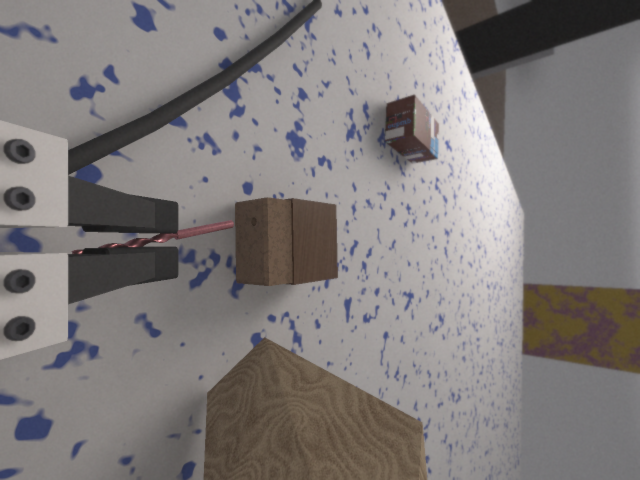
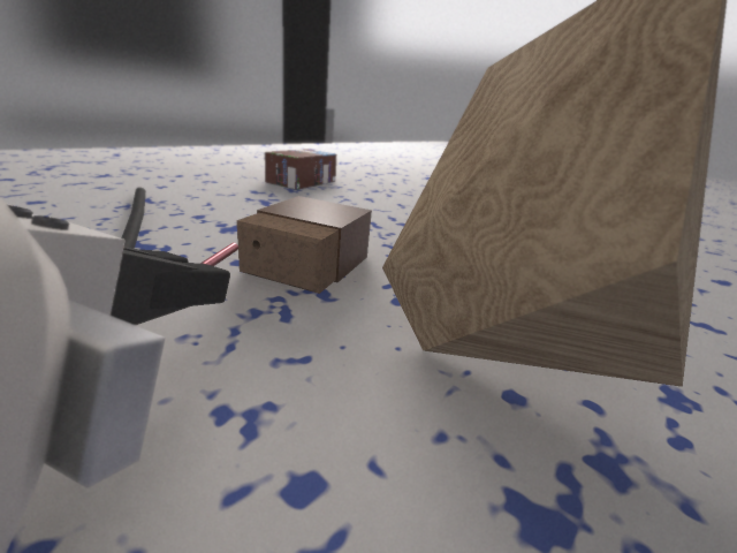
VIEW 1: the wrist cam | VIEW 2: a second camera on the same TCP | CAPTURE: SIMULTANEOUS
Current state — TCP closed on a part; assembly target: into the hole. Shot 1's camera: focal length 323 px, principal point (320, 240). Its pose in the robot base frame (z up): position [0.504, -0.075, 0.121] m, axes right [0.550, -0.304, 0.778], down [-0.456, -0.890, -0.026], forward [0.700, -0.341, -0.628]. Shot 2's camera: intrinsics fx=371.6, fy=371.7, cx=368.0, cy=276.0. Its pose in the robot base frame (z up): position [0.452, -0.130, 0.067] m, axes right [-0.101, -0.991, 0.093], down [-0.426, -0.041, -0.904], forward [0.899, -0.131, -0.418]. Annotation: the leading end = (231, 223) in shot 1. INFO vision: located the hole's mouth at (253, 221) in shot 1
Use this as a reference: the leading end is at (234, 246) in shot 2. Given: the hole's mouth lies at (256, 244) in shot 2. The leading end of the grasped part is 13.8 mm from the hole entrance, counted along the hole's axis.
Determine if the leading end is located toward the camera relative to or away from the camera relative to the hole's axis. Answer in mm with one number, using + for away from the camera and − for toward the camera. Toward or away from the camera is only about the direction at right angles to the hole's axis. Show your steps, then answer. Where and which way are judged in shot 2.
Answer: Shot 2: leading end at (234, 246), hole at (256, 244)
Shot 1: leading end at (231, 223), hole at (253, 221)
Let g be the gap along the axis, d the offset away from shot 2's camera, and s the offset downward in shot 2
s ≈ -2.5 mm
In shot 2 it looks 6.6 mm out along the axis: 0.67 g + 0.75 d + 0.01 s = 6.6
In shot 1 it looks 1.3 mm across the axis (down is positive): -0.8 d + 0.6 s = 1.3
Solving: g = 13.8 mm, d = -3.5 mm
Answer: -3.5

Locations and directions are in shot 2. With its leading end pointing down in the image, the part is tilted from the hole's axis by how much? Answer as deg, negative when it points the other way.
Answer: -6

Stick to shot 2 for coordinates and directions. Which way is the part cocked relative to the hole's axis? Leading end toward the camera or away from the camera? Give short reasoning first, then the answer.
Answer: If it were straight, the part would be seen about 45° from end-on
It's seen about 35° from end-on
Its rear end leans 45 - 35 = 10° toward the camera, so its leading end points away from the camera
Answer: Away
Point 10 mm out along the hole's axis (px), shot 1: (233, 220)
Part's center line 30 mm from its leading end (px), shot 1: (152, 240)
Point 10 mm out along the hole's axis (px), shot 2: (238, 252)
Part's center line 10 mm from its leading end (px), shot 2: (219, 256)
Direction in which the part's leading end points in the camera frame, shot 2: [0.16, -0.40, 0.90]
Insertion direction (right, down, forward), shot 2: [0.36, -0.36, 0.86]
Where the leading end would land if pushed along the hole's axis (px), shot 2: (259, 235)
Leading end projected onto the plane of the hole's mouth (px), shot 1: (260, 225)

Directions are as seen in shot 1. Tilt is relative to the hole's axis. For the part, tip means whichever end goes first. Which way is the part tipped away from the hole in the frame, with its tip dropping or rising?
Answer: rising
